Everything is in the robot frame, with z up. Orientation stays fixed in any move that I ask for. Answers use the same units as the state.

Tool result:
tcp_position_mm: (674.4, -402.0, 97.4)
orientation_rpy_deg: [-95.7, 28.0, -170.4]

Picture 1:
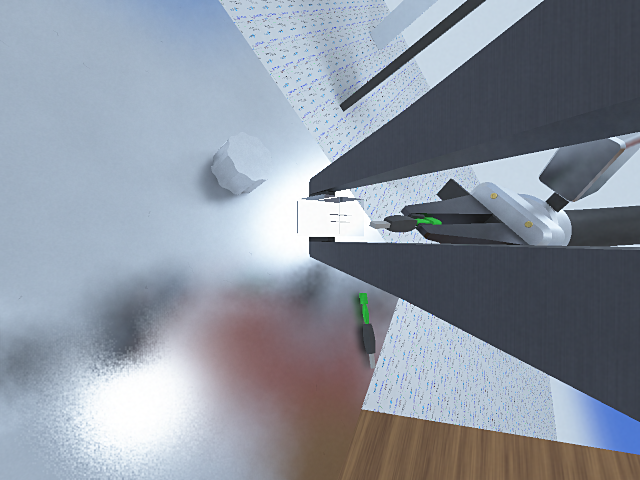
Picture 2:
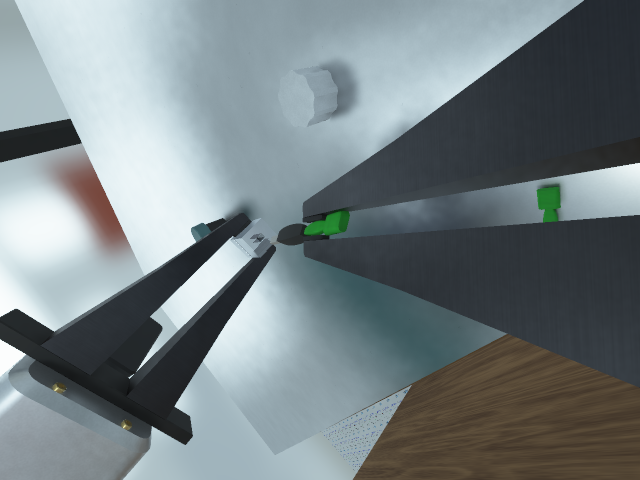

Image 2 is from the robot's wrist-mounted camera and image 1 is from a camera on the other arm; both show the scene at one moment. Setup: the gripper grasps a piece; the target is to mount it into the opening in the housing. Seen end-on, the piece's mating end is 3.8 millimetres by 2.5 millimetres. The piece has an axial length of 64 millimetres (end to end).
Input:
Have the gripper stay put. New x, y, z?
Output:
(674.4, -402.0, 97.4)
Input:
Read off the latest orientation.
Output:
[-95.7, 28.0, -170.4]
